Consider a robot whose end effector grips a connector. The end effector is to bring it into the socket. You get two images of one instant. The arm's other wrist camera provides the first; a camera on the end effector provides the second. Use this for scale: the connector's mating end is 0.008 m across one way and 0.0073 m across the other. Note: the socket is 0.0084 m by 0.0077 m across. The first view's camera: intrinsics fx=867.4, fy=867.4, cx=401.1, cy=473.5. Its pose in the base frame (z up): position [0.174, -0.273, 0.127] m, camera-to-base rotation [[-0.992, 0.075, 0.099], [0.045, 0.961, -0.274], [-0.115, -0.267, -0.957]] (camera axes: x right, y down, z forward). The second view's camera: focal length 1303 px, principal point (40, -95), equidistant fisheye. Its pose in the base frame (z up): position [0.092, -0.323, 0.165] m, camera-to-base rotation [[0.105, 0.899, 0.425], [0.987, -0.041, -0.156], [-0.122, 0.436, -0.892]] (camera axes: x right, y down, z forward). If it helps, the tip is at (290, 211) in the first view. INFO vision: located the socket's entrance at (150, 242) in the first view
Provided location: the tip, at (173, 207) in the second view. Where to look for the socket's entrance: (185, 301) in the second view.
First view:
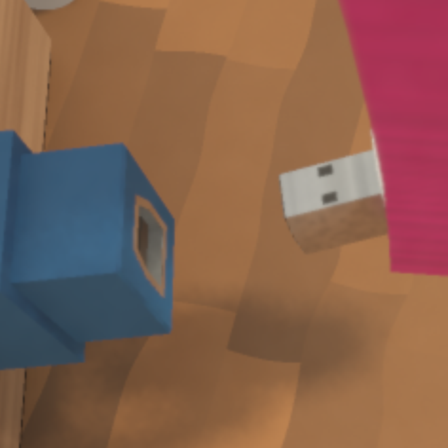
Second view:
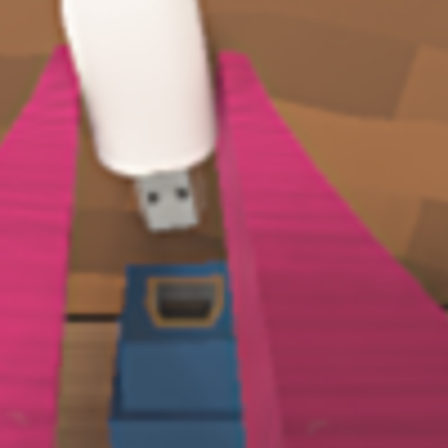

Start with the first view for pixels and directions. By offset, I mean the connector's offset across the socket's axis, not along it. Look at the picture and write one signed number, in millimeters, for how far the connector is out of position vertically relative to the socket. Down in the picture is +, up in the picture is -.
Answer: -1.9 mm
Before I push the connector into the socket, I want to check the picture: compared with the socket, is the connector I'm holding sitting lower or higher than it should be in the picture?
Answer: higher
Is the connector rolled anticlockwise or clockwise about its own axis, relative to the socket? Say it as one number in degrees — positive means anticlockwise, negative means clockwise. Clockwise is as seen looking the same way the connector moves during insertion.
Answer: 4
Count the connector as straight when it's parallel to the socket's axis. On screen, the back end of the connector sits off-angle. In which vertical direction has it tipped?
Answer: Up
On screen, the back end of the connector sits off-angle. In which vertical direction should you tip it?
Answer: Down
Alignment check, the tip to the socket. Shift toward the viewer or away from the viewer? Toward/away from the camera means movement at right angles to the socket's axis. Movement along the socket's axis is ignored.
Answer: away
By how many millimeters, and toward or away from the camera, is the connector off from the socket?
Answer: 1.7 mm toward the camera.
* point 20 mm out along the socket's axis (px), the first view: (307, 226)
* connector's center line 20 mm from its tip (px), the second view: (147, 85)
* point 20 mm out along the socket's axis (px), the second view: (178, 186)
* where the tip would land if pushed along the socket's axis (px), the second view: (179, 313)
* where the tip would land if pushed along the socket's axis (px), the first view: (142, 227)
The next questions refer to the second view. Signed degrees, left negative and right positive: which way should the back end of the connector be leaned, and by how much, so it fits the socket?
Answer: +6°
